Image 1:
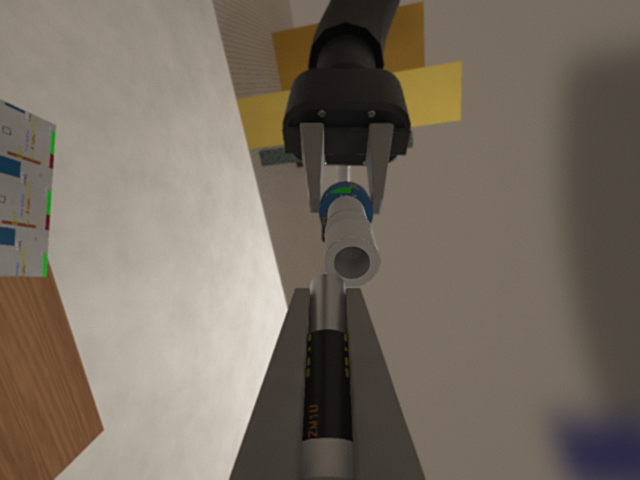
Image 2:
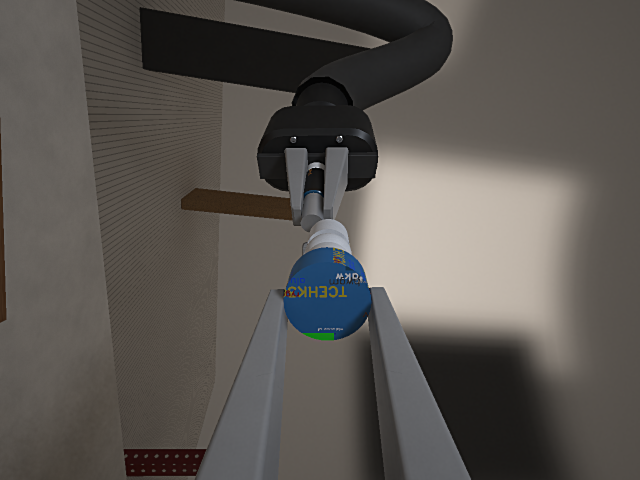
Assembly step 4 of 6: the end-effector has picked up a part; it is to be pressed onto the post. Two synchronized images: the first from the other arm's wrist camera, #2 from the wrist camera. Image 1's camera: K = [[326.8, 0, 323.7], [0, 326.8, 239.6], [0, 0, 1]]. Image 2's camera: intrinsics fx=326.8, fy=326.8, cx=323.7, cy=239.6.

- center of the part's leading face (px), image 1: (351, 263)
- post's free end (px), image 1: (327, 284)
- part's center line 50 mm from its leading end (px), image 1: (347, 221)
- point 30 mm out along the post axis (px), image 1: (327, 233)
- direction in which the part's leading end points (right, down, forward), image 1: [-0.02, 0.39, -0.92]
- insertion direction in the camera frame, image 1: [-0.01, 0.70, -0.72]
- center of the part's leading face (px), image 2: (328, 237)
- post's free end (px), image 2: (312, 223)
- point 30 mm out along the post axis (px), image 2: (309, 257)
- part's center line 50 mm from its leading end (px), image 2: (327, 271)
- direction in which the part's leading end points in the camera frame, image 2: [0.02, -0.31, 0.95]
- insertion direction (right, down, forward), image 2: [0.02, -0.63, 0.78]
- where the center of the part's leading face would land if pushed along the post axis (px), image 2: (328, 230)
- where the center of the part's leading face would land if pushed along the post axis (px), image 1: (352, 276)

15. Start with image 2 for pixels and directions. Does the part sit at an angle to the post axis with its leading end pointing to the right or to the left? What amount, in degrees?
right, 0.8°

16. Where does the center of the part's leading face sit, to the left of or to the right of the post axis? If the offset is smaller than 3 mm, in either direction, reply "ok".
right

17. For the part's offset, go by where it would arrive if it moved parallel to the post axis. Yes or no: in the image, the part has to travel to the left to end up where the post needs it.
Yes

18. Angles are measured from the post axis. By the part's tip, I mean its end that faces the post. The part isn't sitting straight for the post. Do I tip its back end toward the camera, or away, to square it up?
Away

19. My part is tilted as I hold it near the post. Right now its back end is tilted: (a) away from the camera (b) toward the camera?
b

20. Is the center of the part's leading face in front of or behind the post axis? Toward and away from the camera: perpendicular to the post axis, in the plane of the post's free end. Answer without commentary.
behind

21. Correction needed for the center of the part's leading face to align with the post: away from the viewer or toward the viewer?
toward

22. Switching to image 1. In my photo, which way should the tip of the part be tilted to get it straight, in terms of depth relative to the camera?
Away from the camera
